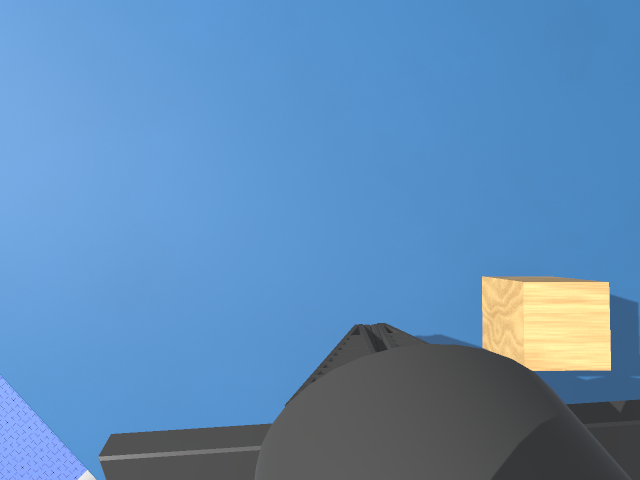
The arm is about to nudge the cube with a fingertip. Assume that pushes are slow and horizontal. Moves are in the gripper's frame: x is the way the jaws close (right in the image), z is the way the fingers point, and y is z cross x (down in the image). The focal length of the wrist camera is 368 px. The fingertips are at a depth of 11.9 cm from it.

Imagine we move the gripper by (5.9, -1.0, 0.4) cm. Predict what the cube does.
It slides, and turns clockwise by about 30° (seen from above).
